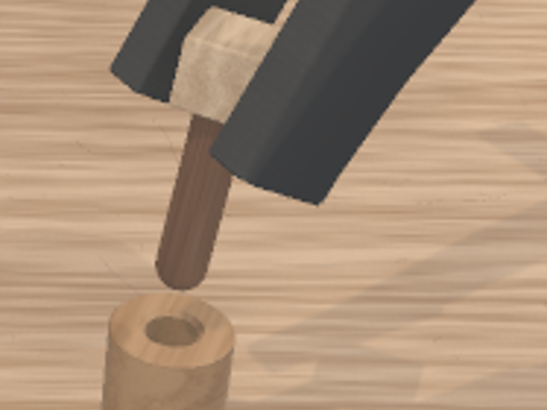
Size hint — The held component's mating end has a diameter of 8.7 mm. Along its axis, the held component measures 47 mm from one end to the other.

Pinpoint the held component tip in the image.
x=176, y=285
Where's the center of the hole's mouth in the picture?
x=171, y=327
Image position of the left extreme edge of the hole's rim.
x=145, y=324
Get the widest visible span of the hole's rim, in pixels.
54 px
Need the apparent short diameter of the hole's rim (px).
31 px
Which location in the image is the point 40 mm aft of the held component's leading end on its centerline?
x=231, y=73
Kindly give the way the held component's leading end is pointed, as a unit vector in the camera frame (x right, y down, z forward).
[-0.16, 0.88, 0.46]
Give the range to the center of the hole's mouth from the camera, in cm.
29.0 cm
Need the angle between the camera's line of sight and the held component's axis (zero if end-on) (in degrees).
58°
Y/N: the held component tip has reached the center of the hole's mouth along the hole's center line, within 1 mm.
No
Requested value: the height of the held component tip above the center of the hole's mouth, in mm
8.6 mm
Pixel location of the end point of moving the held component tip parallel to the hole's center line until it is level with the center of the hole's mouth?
x=171, y=328
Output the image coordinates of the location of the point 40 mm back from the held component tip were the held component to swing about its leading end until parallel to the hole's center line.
x=199, y=70
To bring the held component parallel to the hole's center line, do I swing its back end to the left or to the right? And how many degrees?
Left, 7°
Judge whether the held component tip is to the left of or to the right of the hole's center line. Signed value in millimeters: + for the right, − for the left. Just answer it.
-0.1
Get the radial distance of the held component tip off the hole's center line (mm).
0.2 mm
